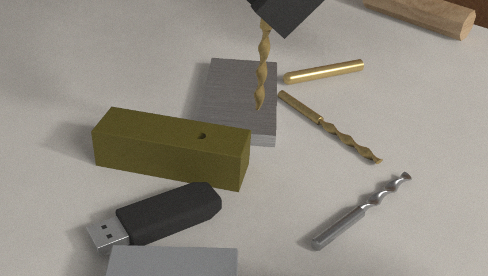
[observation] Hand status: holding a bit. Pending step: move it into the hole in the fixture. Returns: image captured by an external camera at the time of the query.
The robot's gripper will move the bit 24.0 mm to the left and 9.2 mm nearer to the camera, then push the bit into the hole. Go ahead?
Not yet. Swing the bit's tail end 9 degrees further from the camera, pivoting on its leading end. Then make that move, and guide it straight in.
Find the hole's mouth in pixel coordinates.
(200, 135)
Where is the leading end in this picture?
(258, 106)
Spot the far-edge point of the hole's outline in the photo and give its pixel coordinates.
(200, 132)
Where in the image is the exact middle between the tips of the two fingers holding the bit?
(262, 15)
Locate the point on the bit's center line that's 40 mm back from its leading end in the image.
(266, 26)
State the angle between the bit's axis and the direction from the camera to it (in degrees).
49 degrees
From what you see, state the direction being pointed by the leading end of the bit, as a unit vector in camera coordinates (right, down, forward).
[-0.06, 0.71, 0.70]
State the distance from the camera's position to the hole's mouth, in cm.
22.4 cm
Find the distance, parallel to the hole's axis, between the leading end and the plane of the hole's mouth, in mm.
9.9 mm
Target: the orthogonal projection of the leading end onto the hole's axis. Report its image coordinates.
(200, 116)
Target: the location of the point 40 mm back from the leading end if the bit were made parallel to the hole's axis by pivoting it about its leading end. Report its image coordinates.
(264, 18)
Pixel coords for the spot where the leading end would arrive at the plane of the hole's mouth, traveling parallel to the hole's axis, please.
(256, 125)
